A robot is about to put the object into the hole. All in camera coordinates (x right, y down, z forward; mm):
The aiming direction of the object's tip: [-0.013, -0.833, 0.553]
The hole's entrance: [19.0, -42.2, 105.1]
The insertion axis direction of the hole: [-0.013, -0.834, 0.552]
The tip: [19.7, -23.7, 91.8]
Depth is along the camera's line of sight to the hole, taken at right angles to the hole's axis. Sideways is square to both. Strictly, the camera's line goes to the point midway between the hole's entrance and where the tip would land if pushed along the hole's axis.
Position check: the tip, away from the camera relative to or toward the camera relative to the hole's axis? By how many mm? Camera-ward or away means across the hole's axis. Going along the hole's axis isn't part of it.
toward, 0.7 mm
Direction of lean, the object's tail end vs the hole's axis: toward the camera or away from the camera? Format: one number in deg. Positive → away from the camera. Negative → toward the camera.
0
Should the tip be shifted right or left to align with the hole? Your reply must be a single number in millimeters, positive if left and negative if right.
0.7
